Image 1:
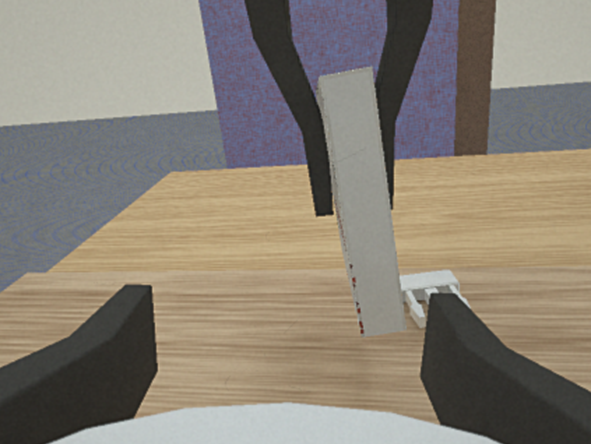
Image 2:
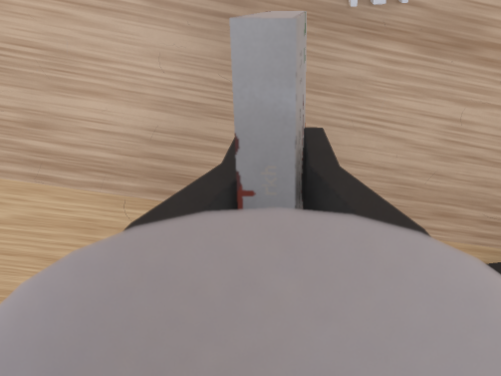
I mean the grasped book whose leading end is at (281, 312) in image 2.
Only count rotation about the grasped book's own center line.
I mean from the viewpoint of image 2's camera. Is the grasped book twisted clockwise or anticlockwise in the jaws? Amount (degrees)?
Clockwise, 4.6°
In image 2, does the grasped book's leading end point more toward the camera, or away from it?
Away
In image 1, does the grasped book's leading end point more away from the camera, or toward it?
Toward
